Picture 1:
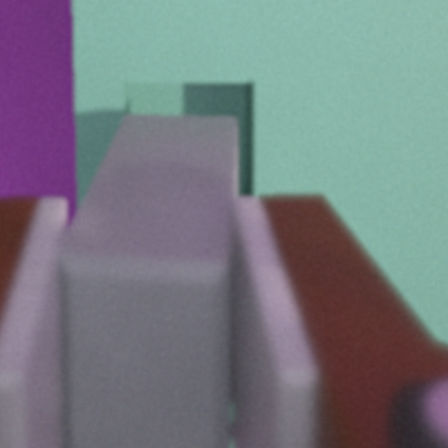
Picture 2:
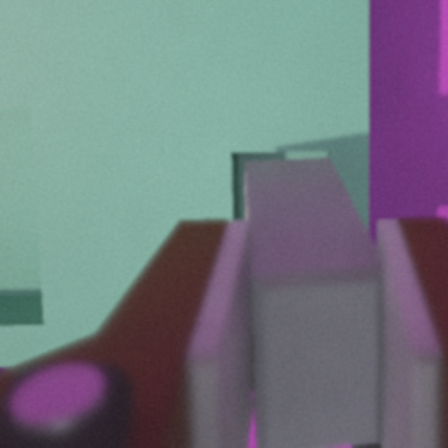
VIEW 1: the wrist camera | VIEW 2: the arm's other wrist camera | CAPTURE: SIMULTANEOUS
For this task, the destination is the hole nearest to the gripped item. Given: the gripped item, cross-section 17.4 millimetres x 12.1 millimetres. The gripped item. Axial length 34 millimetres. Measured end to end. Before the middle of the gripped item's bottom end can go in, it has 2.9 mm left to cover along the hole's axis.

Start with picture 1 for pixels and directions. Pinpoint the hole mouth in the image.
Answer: [190, 167]

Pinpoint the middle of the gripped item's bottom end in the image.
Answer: [182, 189]

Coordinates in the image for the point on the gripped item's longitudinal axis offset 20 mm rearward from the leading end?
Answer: [163, 281]

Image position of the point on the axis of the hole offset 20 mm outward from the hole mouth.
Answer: [202, 251]

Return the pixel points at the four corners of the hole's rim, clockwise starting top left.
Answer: [125, 83], [254, 82], [253, 249], [127, 250]

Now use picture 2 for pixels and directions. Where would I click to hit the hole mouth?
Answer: [281, 216]

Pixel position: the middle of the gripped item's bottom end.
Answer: [287, 216]

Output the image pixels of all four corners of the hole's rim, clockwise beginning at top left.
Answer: [231, 152], [329, 151], [330, 279], [234, 280]

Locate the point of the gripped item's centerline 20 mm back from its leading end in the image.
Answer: [303, 287]

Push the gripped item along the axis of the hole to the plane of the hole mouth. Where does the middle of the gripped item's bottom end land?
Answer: [288, 208]

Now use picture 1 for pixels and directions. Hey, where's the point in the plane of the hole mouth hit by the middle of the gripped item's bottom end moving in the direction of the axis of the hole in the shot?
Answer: [181, 178]

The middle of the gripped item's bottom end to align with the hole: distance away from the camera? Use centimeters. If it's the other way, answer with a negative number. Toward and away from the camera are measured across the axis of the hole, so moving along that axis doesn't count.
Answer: -0.1

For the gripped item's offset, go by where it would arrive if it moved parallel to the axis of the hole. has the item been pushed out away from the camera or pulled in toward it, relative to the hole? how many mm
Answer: pushed out away from the camera, 1 mm

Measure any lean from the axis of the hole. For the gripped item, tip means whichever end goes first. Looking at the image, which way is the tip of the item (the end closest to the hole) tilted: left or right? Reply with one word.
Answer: right

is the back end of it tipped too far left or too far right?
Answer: left

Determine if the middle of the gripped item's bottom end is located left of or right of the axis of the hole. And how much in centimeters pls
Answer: 0.1 cm left

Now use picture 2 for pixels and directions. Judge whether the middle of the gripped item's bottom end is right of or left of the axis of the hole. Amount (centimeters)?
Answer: 0.1 cm right

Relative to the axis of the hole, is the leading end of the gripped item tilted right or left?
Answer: left

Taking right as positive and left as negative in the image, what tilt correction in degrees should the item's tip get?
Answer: 7°
